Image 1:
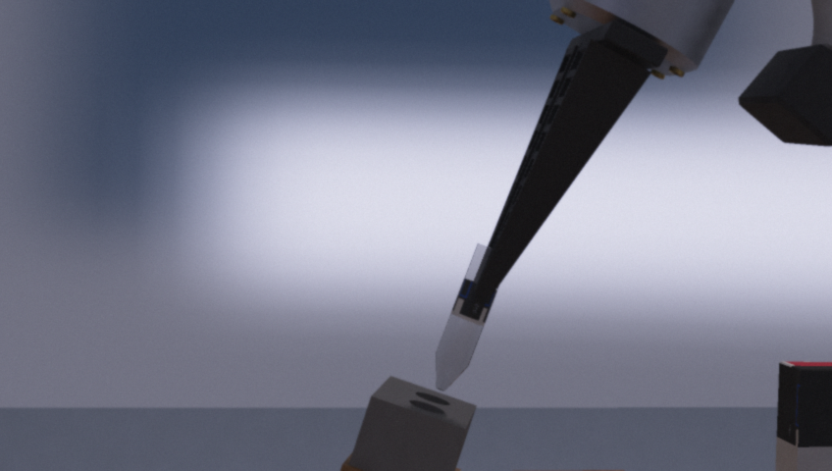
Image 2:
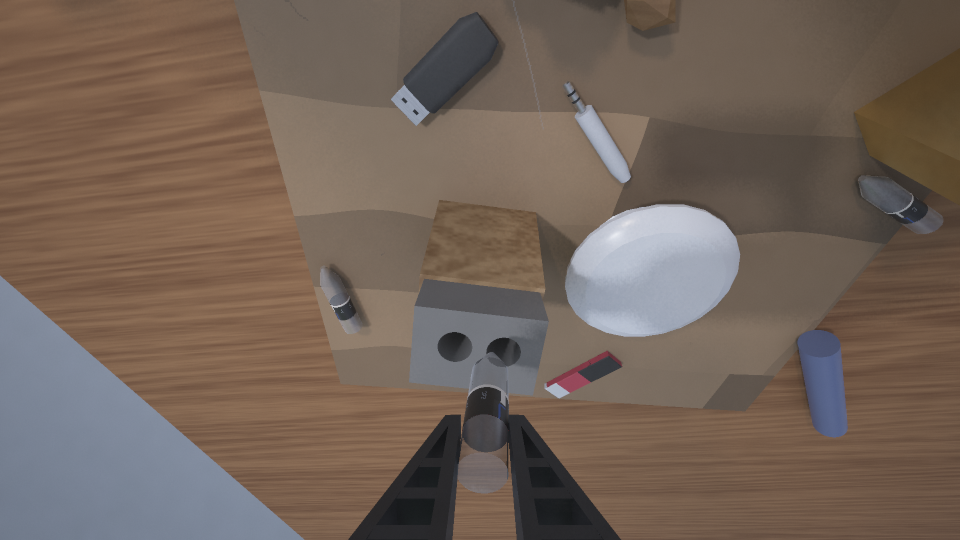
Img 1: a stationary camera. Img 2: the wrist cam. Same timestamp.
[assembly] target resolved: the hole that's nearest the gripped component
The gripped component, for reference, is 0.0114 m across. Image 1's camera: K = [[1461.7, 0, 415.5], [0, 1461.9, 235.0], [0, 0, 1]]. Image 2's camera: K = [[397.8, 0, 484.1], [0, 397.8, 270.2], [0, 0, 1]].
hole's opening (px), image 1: (427, 406)
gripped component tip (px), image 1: (440, 389)
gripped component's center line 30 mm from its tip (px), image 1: (474, 302)
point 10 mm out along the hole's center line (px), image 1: (436, 377)
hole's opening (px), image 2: (503, 352)
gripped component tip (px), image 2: (491, 355)
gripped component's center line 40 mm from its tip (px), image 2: (484, 445)
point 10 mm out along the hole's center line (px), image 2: (504, 370)
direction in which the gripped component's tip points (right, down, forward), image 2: [0.06, -0.33, 0.94]
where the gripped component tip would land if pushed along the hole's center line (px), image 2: (491, 346)
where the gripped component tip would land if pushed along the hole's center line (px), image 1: (434, 406)
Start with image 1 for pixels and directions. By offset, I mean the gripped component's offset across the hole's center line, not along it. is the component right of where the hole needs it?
yes
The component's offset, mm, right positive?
2.3 mm
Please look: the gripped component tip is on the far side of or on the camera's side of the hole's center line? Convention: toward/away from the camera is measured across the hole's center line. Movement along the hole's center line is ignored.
far side
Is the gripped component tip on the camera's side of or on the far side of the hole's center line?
far side
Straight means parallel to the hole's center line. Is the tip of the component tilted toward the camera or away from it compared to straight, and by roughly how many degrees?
Toward the camera, 4°
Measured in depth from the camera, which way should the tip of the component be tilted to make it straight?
Away from the camera
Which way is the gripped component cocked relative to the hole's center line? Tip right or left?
left
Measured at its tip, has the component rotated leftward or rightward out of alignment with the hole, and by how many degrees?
Leftward, 3°
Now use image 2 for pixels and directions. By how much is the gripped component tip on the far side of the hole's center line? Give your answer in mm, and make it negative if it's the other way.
-2.9
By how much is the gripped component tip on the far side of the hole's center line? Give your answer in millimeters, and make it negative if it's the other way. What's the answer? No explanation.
-2.9
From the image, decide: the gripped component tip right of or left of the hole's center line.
left
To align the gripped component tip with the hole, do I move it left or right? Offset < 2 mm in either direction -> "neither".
right
